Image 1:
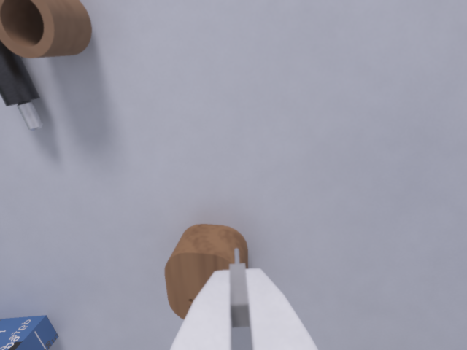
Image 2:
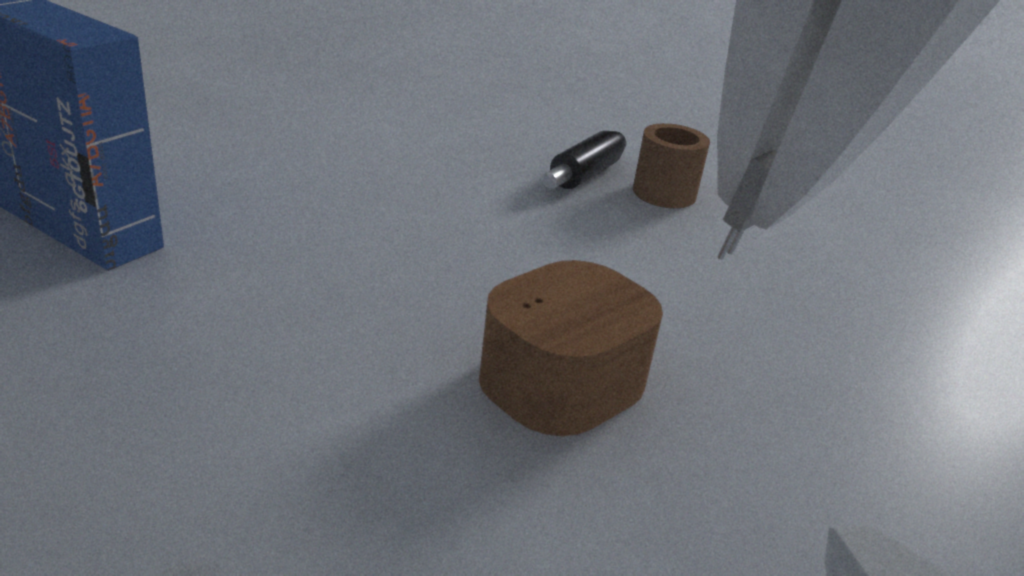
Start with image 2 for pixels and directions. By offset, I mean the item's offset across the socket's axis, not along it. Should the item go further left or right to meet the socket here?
left

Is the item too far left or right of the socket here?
right

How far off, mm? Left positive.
-37.3 mm

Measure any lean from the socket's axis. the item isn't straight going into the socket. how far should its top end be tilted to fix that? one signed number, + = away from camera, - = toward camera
+7.2°

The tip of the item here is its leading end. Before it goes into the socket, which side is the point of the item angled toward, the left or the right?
It's angled toward the left.

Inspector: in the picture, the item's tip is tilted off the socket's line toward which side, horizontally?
Left

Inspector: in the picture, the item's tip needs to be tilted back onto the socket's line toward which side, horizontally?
Right

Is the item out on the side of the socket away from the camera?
Yes

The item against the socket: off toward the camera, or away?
away
